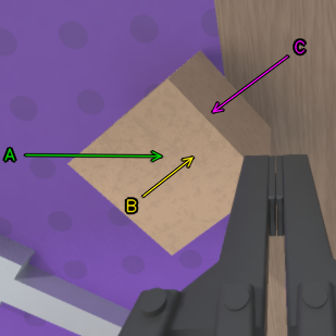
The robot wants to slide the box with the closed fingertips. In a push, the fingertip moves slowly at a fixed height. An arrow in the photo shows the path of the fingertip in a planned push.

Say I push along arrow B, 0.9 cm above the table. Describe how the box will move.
It slides, and turns counterclockwise by about 30° (seen from above).
